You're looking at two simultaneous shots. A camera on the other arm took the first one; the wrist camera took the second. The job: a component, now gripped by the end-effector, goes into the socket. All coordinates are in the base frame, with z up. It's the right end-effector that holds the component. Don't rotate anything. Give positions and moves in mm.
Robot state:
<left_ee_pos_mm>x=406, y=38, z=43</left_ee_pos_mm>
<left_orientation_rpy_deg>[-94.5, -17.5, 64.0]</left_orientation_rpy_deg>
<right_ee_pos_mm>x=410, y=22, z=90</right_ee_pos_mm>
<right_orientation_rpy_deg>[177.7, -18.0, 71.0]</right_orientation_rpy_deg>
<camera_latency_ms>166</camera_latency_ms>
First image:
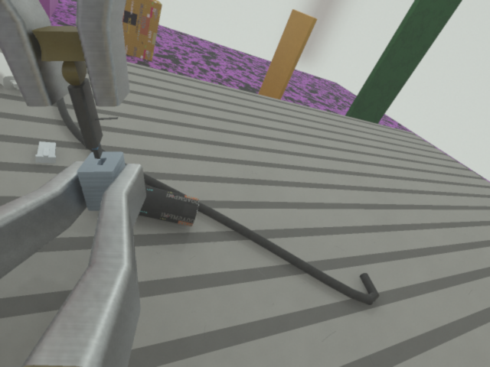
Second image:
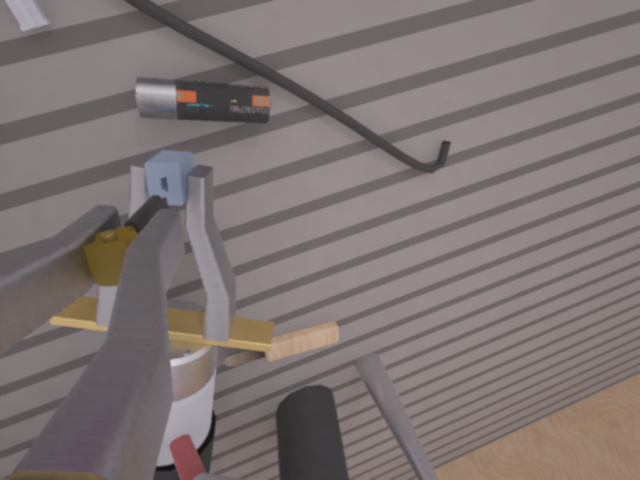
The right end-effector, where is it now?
x=410, y=22, z=90
